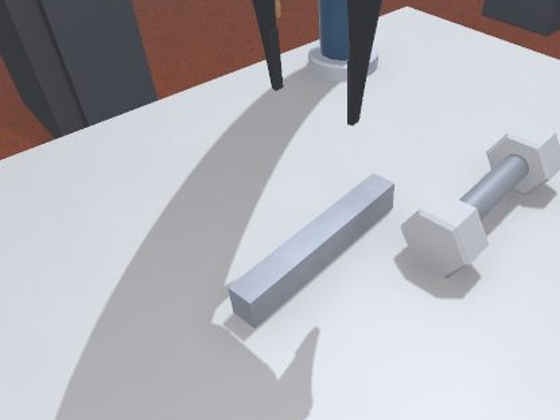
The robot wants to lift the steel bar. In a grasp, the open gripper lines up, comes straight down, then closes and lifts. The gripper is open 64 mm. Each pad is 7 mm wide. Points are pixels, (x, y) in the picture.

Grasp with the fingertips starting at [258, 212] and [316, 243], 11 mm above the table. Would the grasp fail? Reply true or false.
true
